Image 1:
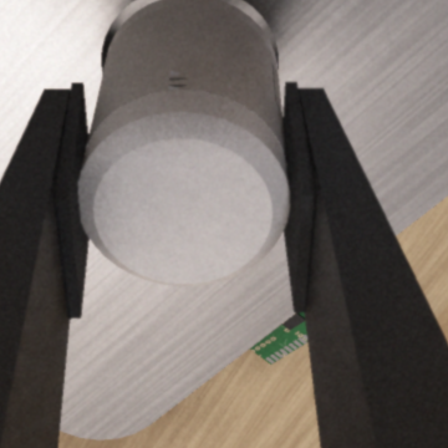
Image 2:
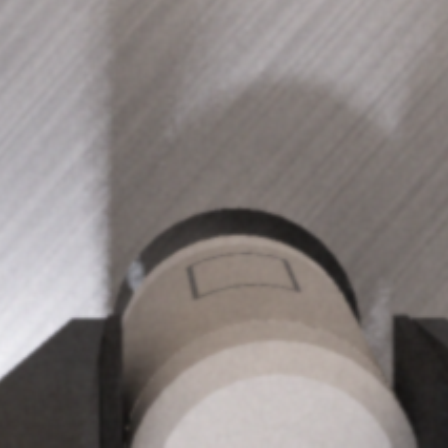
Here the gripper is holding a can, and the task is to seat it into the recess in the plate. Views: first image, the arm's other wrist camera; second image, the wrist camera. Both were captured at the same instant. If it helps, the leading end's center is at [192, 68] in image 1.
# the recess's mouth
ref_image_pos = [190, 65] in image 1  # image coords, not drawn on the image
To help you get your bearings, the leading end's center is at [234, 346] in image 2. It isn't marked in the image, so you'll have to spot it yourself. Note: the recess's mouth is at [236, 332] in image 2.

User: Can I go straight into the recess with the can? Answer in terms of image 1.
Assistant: No. Tilt the can's rear end 2 degrees right and 5 degrees to the far side, pivoting on its leading end. Shift the can 0.1 cm to the far side. Then slide it straight in.
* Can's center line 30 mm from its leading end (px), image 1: [185, 190]
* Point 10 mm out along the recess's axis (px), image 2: [242, 357]
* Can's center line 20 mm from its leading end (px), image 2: [256, 423]
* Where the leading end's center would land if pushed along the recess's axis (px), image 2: [233, 341]
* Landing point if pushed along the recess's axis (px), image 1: [192, 59]
